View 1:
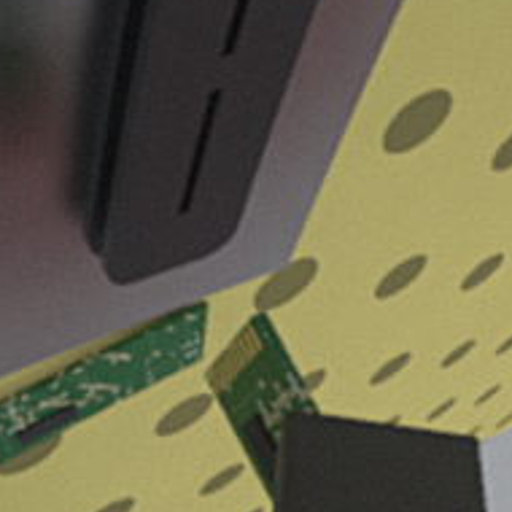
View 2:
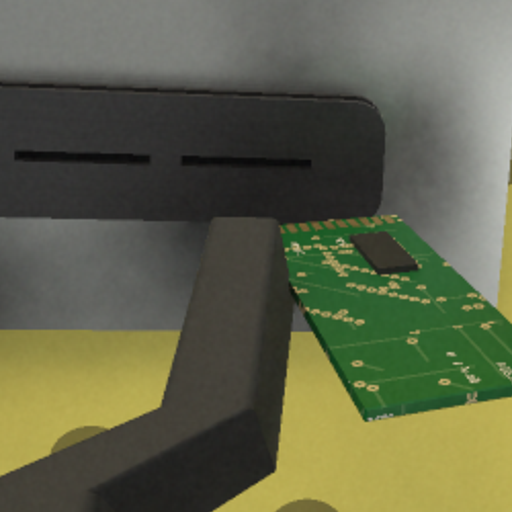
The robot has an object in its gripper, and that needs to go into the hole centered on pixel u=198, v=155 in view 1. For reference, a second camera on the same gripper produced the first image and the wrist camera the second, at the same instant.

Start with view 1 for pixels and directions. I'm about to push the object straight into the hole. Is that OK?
No. Tilt the object's rear end 8° right and 12° toward the camera, pivoting on its tip. Roll it 2° clockwise, as seen from its rear end. Shift the object 11.4 mm right and 9.7 mm toward the camera. Then push it straight in.
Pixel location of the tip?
(231, 343)
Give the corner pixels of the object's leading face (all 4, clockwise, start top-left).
(253, 312), (264, 308), (212, 369), (203, 373)
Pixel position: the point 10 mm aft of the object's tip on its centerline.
(265, 408)
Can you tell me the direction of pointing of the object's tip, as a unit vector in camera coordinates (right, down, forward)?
[-0.48, -0.88, 0.06]
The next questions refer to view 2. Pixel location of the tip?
(328, 224)
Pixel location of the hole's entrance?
(247, 162)
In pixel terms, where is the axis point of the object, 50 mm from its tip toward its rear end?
(447, 370)
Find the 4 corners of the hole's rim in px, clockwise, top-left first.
(181, 155), (311, 159), (311, 169), (181, 165)
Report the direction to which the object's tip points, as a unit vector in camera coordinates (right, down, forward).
[-0.34, -0.26, 0.90]
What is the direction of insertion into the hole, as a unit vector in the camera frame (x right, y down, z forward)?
[-0.11, -0.26, 0.96]
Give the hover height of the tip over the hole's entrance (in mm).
21.2 mm
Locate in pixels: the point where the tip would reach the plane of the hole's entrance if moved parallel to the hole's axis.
(325, 187)
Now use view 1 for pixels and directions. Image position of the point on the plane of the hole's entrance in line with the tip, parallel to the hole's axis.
(154, 234)
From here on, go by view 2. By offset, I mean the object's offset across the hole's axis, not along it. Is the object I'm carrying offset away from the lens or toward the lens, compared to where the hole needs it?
It's offset away from the lens.
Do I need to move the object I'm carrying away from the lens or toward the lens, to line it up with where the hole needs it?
I need to move it toward the lens.
